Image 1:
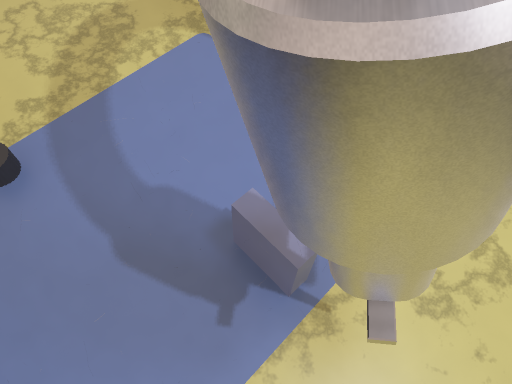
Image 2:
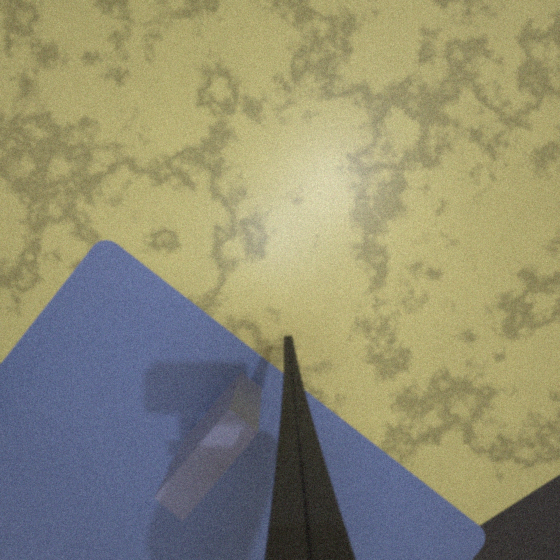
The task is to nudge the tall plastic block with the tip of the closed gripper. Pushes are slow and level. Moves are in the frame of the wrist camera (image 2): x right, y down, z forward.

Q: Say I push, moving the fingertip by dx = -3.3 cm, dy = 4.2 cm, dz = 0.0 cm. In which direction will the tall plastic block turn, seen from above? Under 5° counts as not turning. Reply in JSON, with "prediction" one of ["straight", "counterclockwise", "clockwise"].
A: {"prediction": "straight"}
